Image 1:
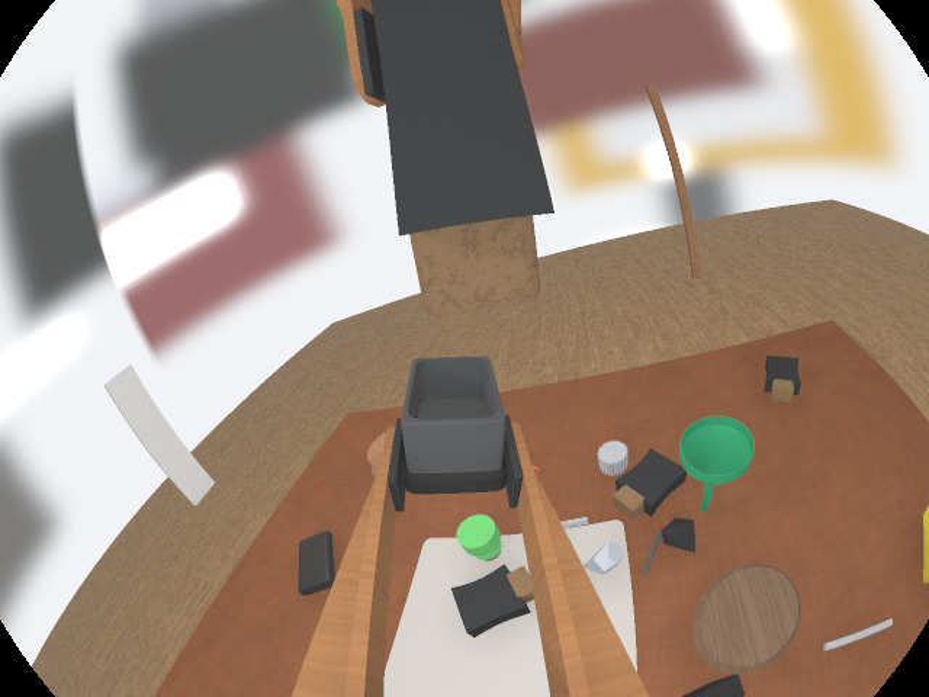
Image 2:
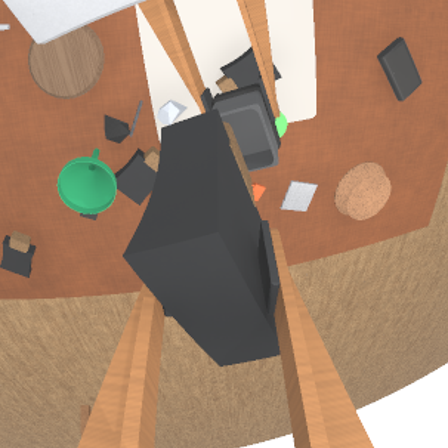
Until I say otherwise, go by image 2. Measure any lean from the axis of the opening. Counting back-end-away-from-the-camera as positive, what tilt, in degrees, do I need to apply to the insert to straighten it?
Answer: 4 degrees

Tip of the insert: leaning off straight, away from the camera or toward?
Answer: Away

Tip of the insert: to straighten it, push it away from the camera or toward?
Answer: Toward

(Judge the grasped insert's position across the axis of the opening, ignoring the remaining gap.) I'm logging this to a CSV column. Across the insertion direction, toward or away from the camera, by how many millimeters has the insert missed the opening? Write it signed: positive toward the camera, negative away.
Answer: 7.0

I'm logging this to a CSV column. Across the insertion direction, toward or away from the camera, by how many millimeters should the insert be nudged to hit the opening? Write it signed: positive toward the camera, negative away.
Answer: -7.0

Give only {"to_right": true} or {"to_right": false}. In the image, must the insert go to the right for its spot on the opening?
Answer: {"to_right": true}

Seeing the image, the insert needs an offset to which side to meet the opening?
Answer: The right

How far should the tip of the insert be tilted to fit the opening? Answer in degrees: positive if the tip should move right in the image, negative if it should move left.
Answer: +7°

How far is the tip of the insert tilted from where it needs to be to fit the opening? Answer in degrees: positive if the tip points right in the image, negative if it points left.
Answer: -7°

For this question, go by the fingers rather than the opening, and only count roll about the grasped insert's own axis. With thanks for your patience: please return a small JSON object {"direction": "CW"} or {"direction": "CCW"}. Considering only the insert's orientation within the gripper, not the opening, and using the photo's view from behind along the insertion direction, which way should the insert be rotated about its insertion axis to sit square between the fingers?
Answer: {"direction": "CW"}
